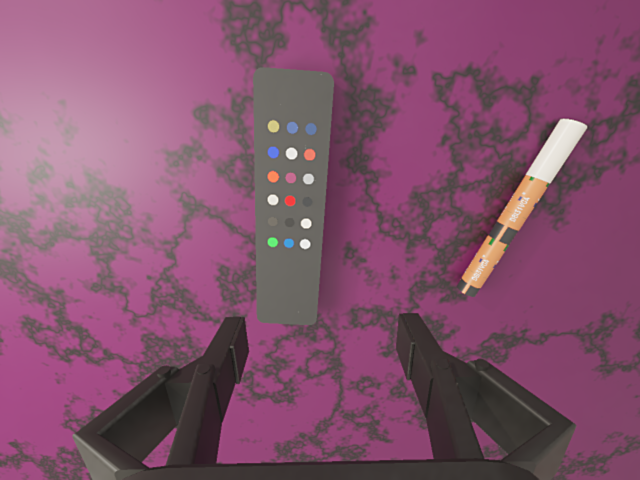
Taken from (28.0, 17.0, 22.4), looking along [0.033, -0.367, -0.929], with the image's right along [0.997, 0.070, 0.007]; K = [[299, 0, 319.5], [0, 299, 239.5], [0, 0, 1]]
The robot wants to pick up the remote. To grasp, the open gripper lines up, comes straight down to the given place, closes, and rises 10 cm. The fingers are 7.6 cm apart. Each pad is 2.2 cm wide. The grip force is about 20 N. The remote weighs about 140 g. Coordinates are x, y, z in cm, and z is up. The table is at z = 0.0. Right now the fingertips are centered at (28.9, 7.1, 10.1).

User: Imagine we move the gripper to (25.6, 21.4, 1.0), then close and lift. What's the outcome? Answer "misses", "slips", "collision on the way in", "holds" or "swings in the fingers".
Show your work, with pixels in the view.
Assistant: Open fingertips: (220, 42) and (344, 39)
Their height above the table: 1.0 cm
Way in: clear.
Between the pads: nothing. They close 0.5 cm to the side of it.
Answer: misses

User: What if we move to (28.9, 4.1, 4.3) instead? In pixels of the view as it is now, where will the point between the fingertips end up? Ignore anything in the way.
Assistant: (318, 313)
